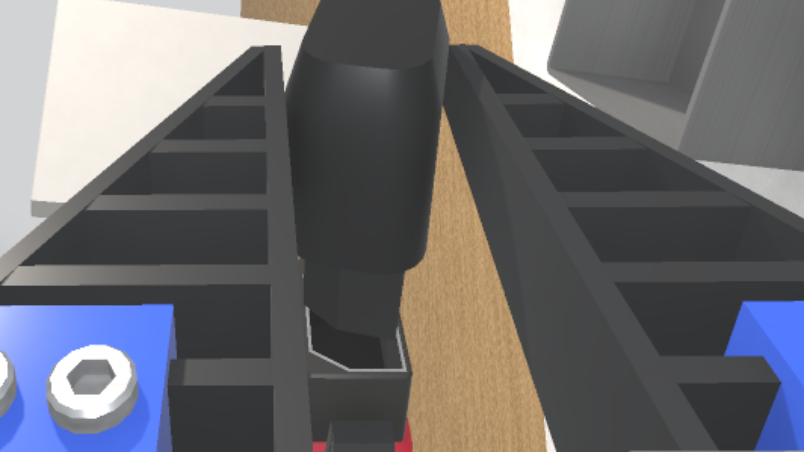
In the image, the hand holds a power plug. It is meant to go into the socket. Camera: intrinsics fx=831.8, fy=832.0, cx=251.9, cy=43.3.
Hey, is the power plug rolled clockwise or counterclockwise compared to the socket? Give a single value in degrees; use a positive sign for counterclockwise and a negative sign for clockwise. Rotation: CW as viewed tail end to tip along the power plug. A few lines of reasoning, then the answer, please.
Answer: Across its tip, its midline runs from (314, 266) to (403, 282)
Matched to the socket, that would run from (313, 274) to (403, 274)
So it's rolled about 15° clockwise
So: -15

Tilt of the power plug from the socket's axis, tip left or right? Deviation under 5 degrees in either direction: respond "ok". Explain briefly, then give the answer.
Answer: Tip at (358, 274)
30 mm back along its center line: (369, 98)
If it were straight, that would be at (372, 98)
The difference has a component of 3.0 px left
At about 7.76 px/mm, that's 3.0 / 7.76 = 0.4 mm
Its tail end leans asin(0.4 / 30) = 1° that way, so its tip points right
So: ok

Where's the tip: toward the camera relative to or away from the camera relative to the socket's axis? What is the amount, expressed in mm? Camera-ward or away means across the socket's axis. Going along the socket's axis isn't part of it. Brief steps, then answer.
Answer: Tip at (358, 274), socket at (350, 311)
Gap along the axis ≈ 14.7 mm
Pushed straight in, it lands at (352, 347)
Its miss has a component of 35.5 px toward the camera
Scale that way ≈ 4.74 px/mm
Offset = 35.5 / 4.74 = 7.5 mm
So: Toward, 7.5 mm
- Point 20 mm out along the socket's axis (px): (357, 213)
